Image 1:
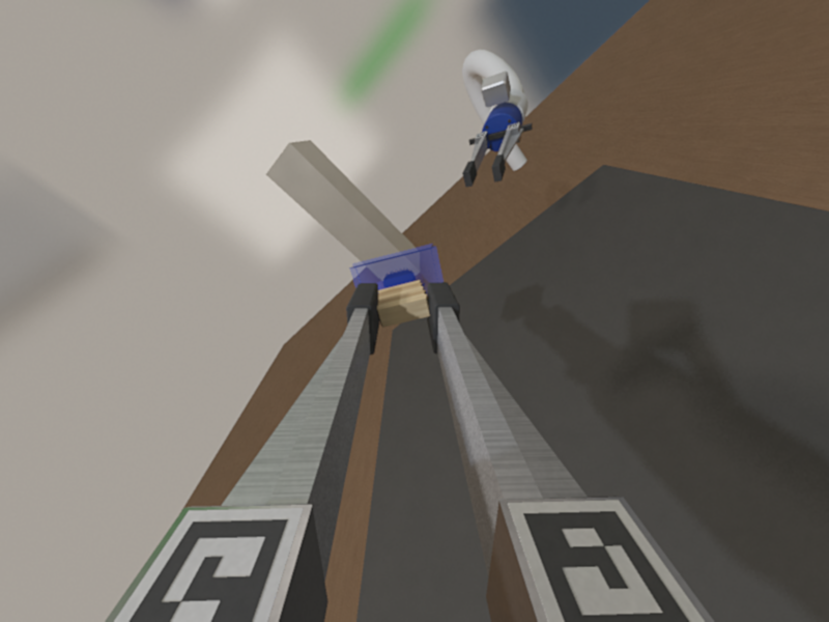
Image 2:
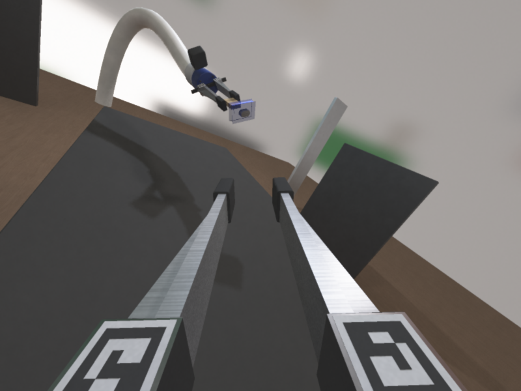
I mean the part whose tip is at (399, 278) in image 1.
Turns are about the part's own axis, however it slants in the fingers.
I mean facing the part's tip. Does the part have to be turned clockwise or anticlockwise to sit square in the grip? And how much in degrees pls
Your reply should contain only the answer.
Anticlockwise, 13 deg
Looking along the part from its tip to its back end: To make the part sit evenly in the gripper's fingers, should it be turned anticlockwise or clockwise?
Anticlockwise
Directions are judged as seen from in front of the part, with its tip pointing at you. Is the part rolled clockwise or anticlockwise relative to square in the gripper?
Clockwise
